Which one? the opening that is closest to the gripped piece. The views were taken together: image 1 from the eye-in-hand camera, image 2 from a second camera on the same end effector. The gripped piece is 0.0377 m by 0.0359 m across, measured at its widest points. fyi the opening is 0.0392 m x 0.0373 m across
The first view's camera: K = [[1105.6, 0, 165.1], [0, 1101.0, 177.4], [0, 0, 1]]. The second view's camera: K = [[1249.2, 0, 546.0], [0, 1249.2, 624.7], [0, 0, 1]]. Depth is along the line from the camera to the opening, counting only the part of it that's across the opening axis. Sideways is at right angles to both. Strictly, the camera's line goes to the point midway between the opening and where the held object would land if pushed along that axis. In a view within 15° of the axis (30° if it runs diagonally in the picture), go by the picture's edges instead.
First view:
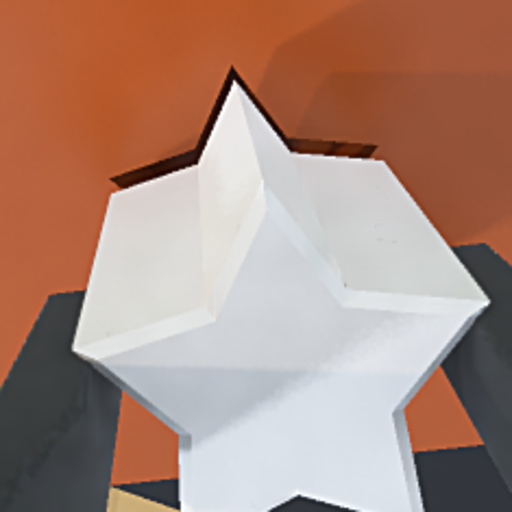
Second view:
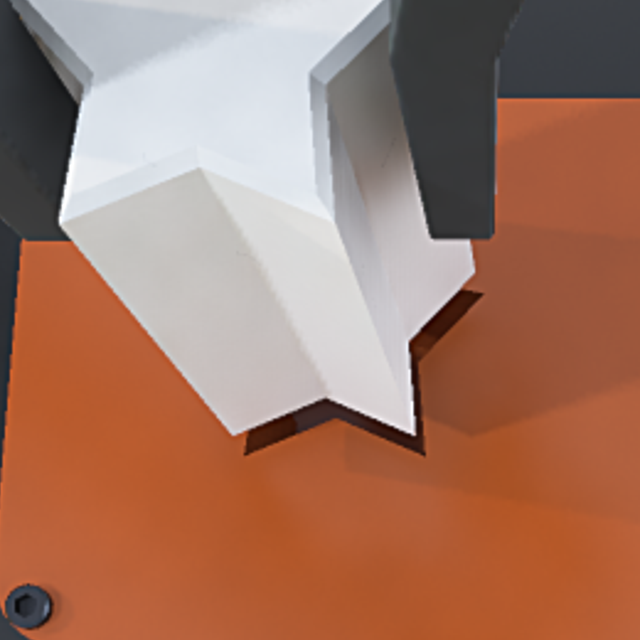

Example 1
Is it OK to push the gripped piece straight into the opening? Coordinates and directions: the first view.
Yes. It's lined up and straight, so push it straight in.
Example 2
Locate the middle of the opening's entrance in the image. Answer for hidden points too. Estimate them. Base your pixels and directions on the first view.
(248, 204)
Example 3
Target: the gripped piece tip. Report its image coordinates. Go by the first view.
(250, 217)
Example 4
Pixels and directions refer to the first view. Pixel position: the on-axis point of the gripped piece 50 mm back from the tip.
(280, 361)
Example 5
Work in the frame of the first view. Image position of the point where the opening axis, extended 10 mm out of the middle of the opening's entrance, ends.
(252, 223)
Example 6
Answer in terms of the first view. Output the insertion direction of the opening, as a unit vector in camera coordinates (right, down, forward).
[0.02, -0.24, 0.97]
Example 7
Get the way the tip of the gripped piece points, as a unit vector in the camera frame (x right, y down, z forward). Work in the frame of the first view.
[0.02, -0.24, 0.97]
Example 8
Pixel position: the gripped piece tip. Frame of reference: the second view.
(330, 320)
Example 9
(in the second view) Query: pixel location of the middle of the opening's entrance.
(339, 338)
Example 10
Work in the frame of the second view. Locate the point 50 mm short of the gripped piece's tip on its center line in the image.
(226, 92)
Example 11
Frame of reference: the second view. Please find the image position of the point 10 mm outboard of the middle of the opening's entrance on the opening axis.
(324, 306)
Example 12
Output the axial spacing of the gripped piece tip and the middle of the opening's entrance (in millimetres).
6.1 mm
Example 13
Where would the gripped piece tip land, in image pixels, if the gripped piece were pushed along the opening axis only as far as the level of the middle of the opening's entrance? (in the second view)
(339, 339)
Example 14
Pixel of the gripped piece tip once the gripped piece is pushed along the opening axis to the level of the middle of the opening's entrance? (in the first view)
(248, 205)
